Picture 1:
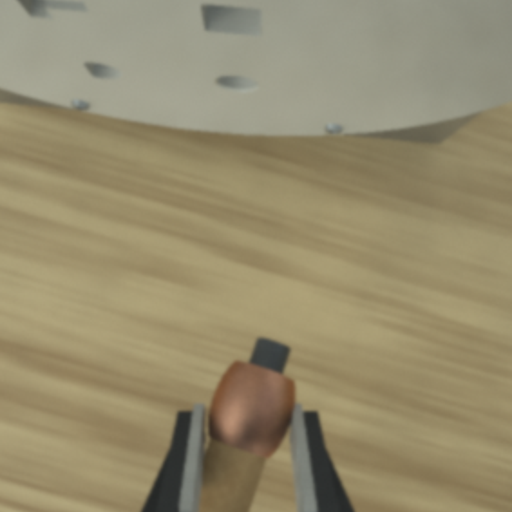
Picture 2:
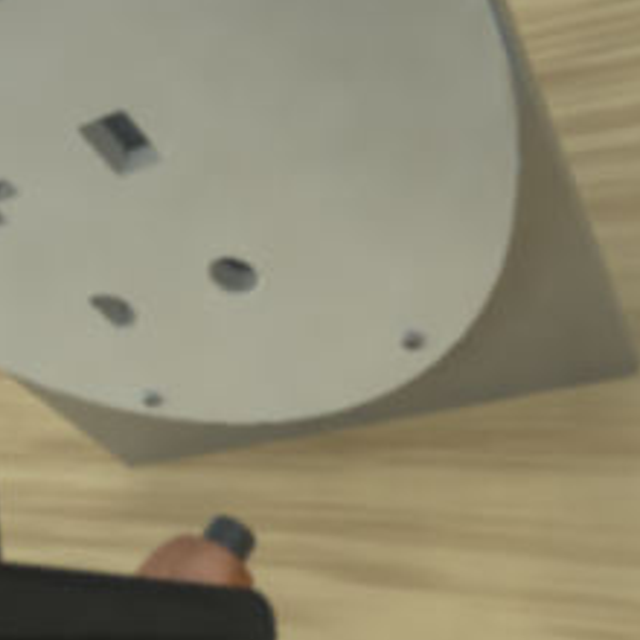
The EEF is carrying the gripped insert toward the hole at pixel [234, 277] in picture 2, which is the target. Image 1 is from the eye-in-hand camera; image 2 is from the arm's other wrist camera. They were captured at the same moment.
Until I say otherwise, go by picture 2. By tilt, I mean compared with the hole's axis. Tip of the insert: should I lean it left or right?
Left.

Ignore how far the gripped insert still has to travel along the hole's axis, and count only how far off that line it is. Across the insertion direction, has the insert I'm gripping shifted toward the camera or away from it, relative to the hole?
It has shifted toward the camera.

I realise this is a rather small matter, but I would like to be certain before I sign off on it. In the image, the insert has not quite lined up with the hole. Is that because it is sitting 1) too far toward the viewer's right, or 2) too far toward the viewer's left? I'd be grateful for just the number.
1

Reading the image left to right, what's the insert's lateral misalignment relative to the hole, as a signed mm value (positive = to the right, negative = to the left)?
+9.7 mm
